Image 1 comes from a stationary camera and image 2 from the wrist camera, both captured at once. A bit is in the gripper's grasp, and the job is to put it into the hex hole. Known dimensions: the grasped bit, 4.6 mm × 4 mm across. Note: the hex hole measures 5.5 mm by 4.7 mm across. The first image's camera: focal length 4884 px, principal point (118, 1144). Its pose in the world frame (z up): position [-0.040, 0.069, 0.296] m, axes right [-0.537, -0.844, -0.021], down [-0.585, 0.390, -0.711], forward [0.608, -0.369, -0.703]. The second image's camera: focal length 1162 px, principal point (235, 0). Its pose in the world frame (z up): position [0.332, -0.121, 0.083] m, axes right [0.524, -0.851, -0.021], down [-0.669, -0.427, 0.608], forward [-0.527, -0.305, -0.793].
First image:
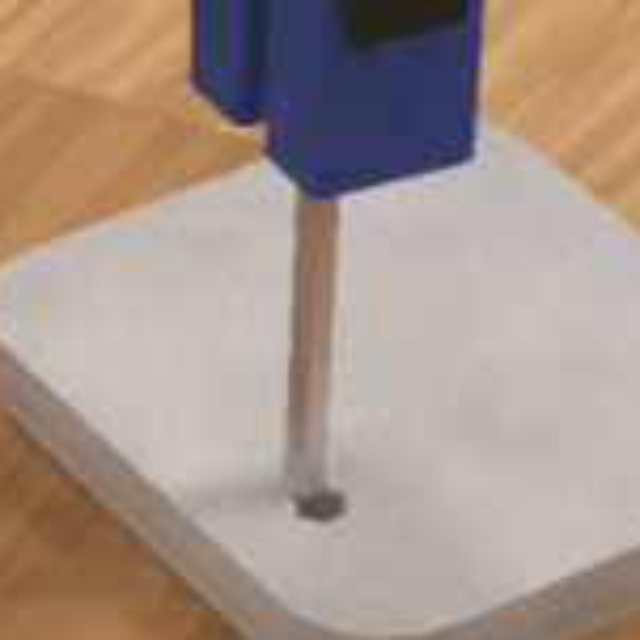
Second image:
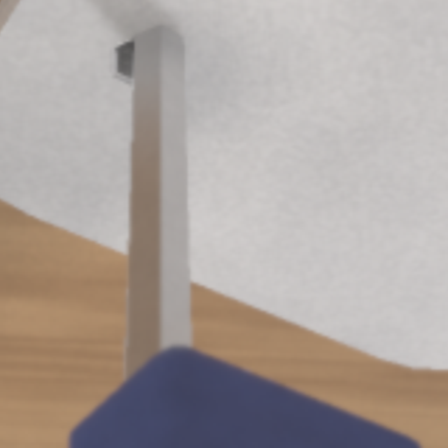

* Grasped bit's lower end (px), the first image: (304, 487)
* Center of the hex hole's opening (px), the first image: (320, 503)
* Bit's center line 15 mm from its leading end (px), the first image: (310, 354)
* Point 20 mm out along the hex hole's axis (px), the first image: (322, 332)
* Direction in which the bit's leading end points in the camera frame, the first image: [-0.01, 0.75, 0.66]
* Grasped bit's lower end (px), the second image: (158, 44)
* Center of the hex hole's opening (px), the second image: (143, 63)
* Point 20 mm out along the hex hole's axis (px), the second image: (119, 246)
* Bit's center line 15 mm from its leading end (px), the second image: (158, 175)
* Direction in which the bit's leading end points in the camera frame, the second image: [-0.05, -0.61, 0.79]
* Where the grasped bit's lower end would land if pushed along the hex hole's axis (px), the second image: (158, 42)
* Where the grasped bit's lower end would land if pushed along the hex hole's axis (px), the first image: (304, 489)
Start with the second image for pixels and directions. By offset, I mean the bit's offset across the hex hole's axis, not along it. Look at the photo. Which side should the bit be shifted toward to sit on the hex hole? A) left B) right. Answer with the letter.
A
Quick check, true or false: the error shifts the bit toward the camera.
True
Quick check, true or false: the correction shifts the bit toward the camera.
False
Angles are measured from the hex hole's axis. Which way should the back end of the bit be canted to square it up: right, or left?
It should be canted left.
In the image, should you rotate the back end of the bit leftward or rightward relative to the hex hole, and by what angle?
Leftward, 4°
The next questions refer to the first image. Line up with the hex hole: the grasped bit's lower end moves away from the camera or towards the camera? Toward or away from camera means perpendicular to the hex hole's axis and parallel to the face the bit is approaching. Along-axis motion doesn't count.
Towards
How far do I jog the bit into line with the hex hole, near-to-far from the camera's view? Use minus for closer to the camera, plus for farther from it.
-2.2 mm
